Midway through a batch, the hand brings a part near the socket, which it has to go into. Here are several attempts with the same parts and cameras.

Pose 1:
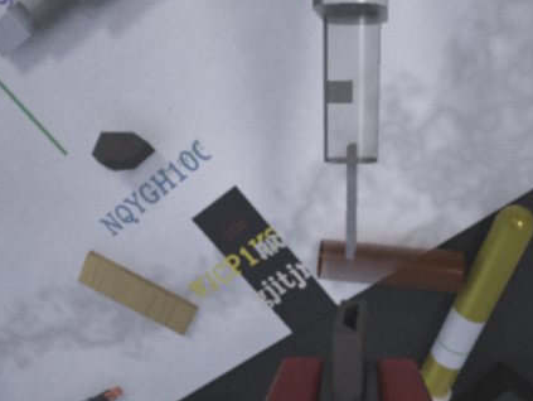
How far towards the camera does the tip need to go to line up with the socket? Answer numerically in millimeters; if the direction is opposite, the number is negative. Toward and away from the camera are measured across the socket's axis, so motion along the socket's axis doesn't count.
0
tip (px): (351, 252)

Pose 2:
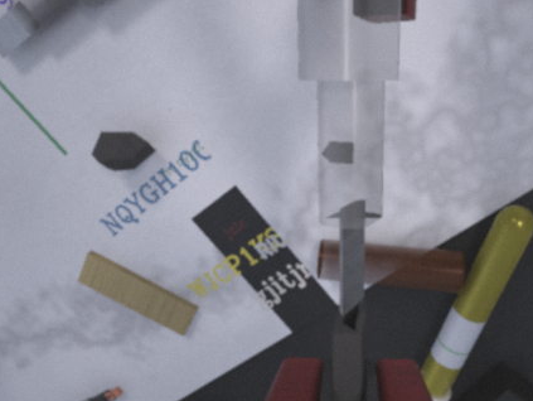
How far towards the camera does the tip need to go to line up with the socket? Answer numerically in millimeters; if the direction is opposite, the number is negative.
0
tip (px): (350, 306)

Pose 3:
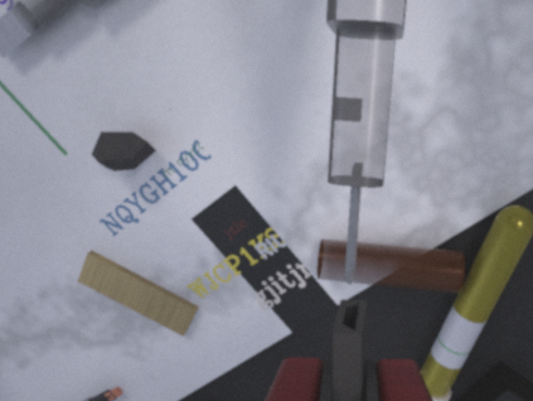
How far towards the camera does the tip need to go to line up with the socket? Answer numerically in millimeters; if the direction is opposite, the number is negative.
-5
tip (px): (349, 275)
